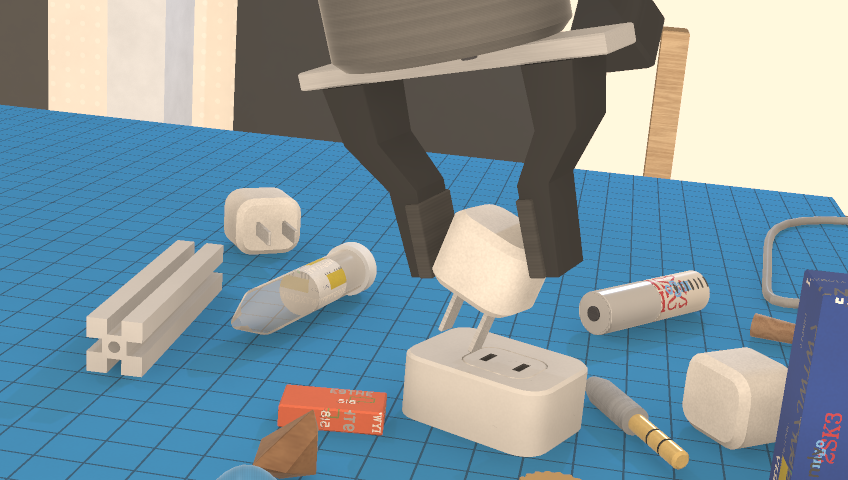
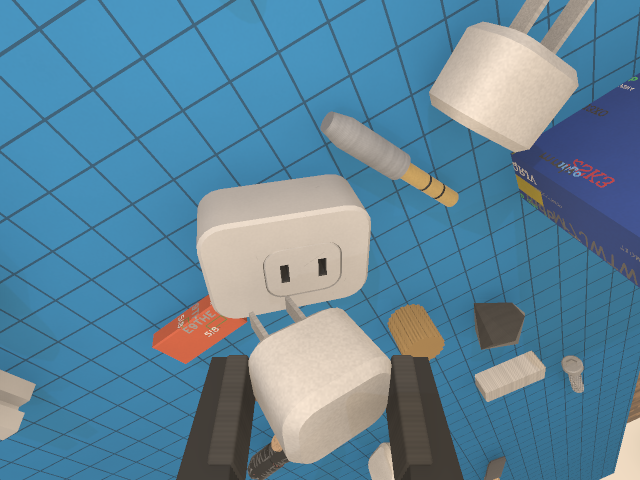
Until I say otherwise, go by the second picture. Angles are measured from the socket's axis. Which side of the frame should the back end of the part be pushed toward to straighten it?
Left

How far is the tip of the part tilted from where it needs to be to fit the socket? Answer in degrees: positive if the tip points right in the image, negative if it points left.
-18°

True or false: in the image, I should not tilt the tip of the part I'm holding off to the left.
True

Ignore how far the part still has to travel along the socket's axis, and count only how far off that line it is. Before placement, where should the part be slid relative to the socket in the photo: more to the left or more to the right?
It should be slid more to the right.

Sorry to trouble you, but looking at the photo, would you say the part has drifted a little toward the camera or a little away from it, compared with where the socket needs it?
away

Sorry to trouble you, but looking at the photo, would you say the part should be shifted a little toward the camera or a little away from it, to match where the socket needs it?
toward
